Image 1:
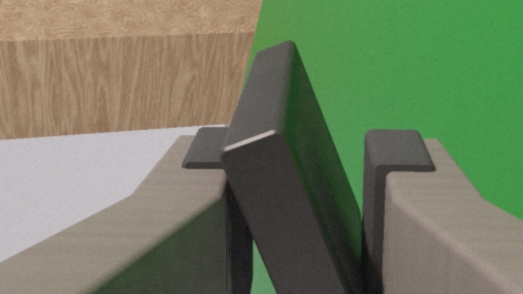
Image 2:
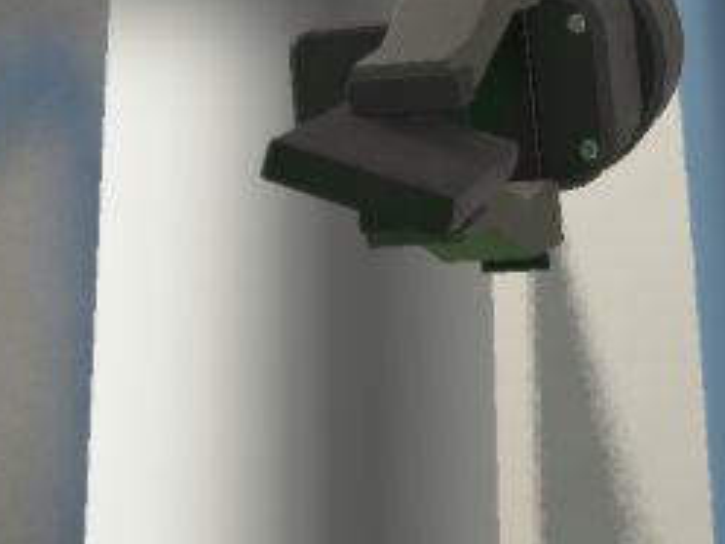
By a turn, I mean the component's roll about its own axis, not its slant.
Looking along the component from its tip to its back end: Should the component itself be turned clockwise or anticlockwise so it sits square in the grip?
Anticlockwise
